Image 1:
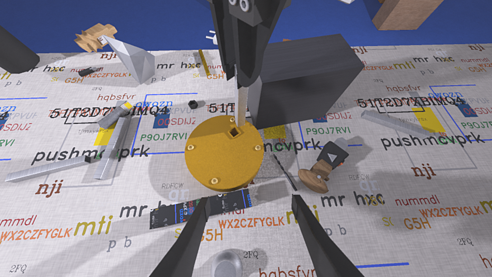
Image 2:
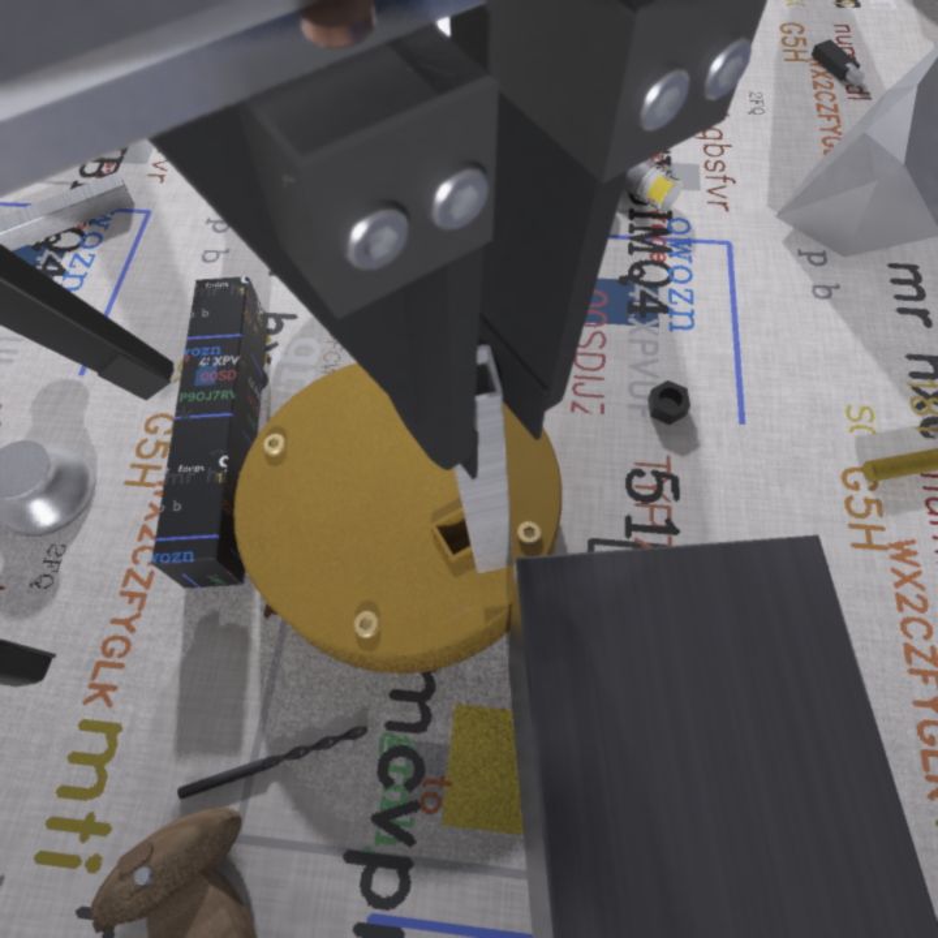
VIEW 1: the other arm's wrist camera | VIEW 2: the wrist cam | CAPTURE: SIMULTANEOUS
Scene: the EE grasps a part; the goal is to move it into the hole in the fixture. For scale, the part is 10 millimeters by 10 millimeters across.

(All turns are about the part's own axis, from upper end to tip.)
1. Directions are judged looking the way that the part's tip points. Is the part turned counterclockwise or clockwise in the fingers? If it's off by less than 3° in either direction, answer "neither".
clockwise
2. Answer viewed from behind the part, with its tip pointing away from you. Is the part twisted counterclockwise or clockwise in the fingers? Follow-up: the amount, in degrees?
23° clockwise
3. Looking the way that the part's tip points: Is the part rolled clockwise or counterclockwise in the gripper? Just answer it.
clockwise
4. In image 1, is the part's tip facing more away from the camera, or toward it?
away
